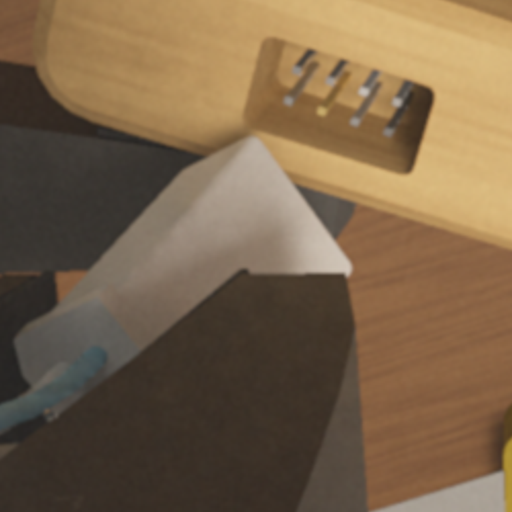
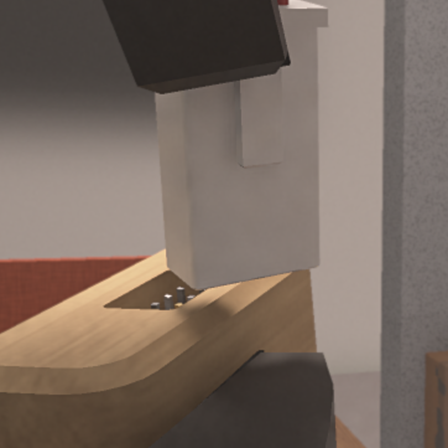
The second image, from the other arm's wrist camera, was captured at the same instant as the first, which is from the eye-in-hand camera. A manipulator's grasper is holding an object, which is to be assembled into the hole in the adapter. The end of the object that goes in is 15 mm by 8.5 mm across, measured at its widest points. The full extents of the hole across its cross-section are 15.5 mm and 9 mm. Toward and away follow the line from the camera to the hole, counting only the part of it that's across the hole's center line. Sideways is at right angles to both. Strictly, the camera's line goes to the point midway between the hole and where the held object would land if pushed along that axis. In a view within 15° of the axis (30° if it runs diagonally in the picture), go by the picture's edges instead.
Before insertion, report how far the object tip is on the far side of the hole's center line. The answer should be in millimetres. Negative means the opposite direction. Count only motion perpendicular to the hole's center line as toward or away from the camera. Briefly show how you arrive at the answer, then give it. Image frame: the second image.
The second image: leading end at [245, 267], hole at [171, 288]
The first image: leading end at [268, 221], hole at [338, 107]
Let g be the gap along the axis, d the offset away from the second image's camera, and s the offset to the right in the second image
s ≈ 8.2 mm
In the second image it looks 1.4 mm out along the axis: 0.96 g + 0.28 d - 0.01 s = 1.4
In the first image it looks 11.6 mm out along the axis: 0.4 g - 0.65 d + 0.65 s = 11.6
Solving: g = 3.7 mm, d = -7.4 mm
So: -7.4
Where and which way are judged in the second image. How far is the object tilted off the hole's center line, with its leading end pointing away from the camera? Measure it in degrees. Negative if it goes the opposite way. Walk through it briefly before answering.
If it were straight, the object would be seen about 75° from end-on
It's seen about 69° from end-on
Its tail end leans 75 - 69 = 6° towards the camera, so its leading end points away from the camera
So: 6
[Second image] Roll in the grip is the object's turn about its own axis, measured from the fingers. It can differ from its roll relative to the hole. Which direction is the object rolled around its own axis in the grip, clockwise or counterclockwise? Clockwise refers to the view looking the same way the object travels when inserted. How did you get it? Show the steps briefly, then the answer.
Across its leading end, its midline runs from [179, 279] to [305, 255]
Square in the fingers, that would run from [174, 267] to [313, 266]
So it's rolled about 28° counterclockwise
So: counterclockwise
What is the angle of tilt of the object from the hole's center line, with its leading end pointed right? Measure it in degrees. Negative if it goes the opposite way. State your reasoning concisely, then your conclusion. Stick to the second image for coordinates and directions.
Leading end at [245, 267]
20 mm back along its center line: [238, 92]
If it were straight, that would be at [226, 89]
The difference has a component of 10.5 px right
At about 9.76 px/mm, that's 10.5 / 9.76 = 1.1 mm
Its tail end leans asin(1.1 / 20) = 3° that way, so its leading end points left
So: -3
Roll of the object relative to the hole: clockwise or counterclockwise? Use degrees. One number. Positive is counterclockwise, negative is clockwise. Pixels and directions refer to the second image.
-42
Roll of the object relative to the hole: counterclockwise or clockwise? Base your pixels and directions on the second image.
clockwise
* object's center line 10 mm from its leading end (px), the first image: [224, 277]
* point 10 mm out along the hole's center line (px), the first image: [310, 148]
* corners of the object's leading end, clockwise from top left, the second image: [164, 267], [289, 245], [323, 267], [194, 292]
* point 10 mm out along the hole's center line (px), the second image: [161, 205]
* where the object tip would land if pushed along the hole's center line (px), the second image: [248, 297]
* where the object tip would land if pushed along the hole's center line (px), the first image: [279, 204]
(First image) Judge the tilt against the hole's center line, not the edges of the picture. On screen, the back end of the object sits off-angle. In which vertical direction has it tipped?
Down
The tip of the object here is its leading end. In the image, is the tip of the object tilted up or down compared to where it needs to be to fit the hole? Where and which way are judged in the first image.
up
